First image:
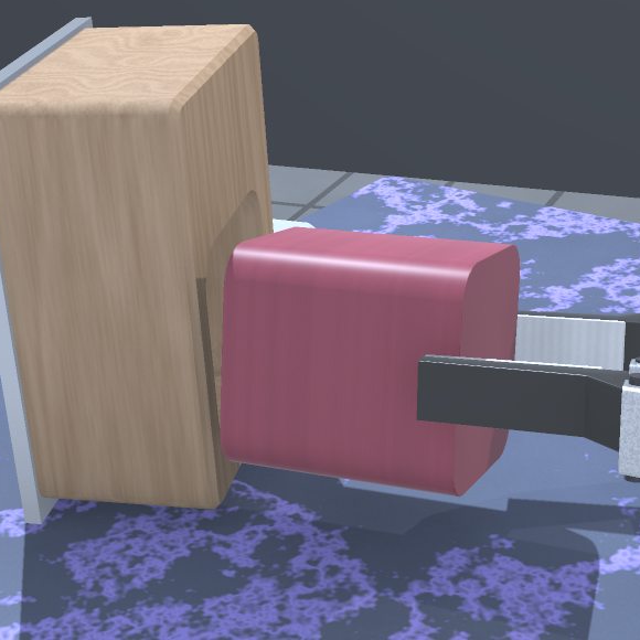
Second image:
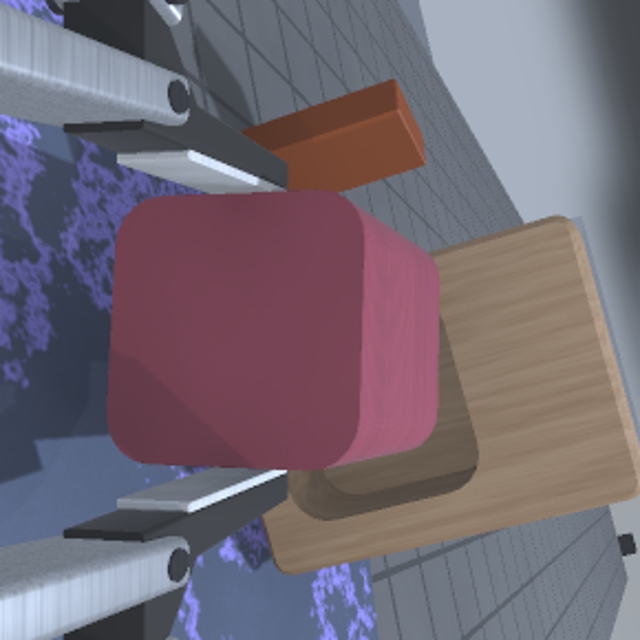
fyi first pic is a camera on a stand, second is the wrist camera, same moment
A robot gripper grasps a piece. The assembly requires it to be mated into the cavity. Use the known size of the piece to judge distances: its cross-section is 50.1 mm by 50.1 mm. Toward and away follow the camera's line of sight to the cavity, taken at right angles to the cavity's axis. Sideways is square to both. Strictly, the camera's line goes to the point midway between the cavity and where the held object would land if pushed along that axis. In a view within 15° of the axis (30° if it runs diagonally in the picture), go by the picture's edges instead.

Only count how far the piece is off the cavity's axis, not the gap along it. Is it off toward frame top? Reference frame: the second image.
Yes
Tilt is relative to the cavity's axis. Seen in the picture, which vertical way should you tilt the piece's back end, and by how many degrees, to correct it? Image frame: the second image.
Down, 9°
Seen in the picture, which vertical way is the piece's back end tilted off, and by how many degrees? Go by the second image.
Up, 9°
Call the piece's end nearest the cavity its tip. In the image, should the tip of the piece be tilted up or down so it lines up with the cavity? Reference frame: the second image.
up
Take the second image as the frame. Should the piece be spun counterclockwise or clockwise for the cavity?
Counterclockwise
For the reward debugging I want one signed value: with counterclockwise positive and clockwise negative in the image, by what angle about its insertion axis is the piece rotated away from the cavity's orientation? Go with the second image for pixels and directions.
-15°
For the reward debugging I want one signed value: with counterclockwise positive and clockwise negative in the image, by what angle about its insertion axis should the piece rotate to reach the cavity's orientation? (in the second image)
15°
